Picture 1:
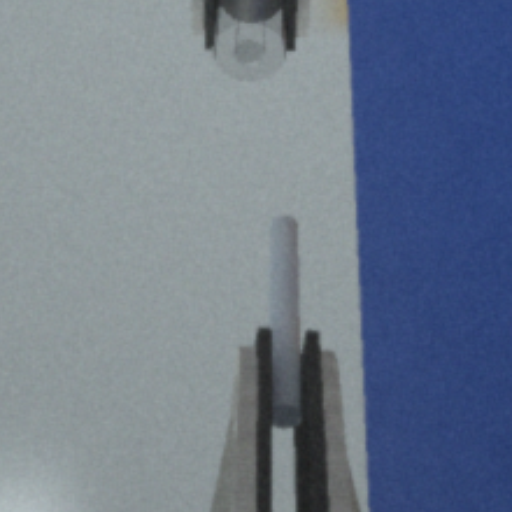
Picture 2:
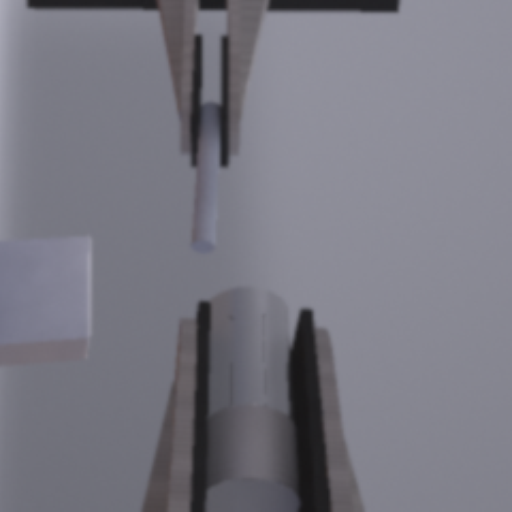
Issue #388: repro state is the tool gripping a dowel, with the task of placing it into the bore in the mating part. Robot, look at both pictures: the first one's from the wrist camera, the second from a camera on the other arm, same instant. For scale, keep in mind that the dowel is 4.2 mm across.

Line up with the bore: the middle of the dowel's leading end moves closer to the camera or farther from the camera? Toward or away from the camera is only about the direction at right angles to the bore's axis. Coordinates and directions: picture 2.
Closer

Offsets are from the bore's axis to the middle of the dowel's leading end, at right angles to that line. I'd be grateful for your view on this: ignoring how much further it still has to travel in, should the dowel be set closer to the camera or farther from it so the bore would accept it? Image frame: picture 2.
closer

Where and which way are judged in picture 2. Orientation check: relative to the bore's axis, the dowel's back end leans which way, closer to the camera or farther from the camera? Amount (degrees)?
Closer, 6°

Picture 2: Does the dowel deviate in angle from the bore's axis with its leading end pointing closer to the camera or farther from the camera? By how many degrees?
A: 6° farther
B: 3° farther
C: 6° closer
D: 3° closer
A

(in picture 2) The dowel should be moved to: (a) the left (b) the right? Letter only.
b

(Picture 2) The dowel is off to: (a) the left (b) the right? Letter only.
a

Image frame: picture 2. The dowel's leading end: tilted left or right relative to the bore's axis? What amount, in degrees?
Left, 1°

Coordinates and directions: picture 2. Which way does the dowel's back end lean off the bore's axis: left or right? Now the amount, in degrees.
Right, 1°
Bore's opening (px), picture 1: (249, 53)
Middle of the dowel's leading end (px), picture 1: (284, 225)
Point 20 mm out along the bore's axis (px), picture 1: (246, 142)
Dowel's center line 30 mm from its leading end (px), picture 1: (283, 412)
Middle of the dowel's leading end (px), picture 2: (202, 247)
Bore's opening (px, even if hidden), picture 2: (247, 312)
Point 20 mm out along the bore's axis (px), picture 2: (245, 197)
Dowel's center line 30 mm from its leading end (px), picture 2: (211, 110)
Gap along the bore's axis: 21.3 mm
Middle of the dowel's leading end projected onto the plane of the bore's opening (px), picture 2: (198, 368)
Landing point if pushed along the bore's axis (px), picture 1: (282, 124)
